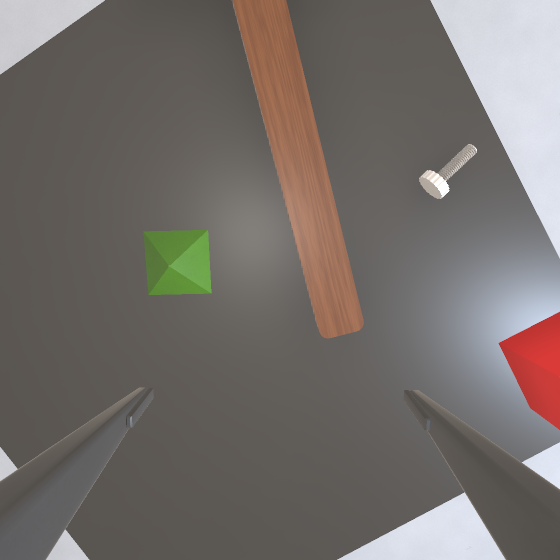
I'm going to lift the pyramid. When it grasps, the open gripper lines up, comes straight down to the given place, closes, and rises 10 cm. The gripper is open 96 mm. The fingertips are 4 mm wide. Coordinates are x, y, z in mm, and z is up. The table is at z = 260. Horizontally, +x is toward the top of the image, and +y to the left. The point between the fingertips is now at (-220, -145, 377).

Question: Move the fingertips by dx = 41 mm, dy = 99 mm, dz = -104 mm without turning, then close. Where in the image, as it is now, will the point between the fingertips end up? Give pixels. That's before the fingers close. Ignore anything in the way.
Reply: (126, 260)

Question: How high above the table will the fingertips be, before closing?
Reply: 13 mm

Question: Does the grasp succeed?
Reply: No

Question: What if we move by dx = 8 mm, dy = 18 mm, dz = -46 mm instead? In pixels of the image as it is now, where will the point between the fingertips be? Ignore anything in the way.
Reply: (244, 337)

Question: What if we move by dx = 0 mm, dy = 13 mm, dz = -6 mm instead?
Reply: (247, 387)
